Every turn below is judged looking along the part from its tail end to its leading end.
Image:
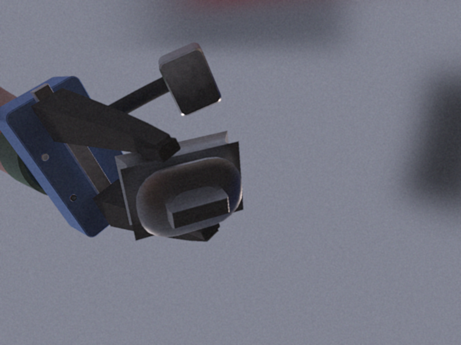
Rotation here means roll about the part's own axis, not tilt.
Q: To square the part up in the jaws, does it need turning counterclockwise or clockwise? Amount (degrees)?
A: clockwise, 16.8°

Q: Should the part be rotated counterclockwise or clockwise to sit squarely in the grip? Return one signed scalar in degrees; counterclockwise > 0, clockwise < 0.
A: -16.8
